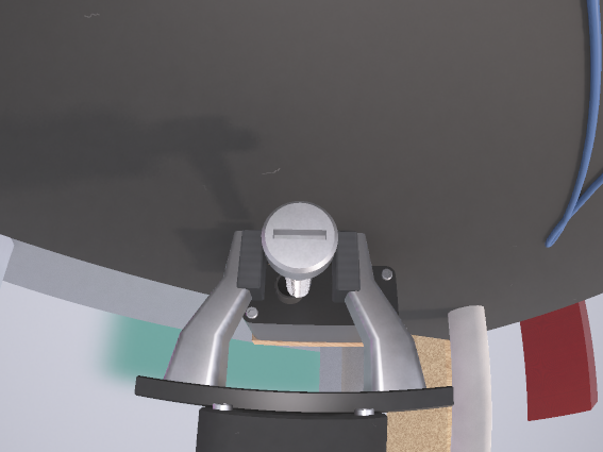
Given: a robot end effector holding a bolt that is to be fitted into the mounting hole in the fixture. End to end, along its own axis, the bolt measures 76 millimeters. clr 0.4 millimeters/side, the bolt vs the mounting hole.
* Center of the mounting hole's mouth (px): (289, 284)
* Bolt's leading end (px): (298, 286)
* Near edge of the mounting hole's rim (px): (290, 296)
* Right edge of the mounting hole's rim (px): (302, 284)
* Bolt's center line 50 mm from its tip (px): (299, 259)
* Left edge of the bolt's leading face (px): (287, 286)
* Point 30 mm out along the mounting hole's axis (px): (288, 261)
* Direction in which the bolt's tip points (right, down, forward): [0.09, 0.34, 0.94]
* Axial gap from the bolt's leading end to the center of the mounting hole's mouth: 2.8 mm
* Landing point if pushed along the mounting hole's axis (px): (298, 288)
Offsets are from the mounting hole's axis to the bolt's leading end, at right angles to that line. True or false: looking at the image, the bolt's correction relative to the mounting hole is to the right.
False
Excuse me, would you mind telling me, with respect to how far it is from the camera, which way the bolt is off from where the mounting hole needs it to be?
Too near the camera
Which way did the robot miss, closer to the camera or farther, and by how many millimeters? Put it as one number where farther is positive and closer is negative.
-2.2 mm
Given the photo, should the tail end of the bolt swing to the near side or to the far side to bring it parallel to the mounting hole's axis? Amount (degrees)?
Far side, 8°
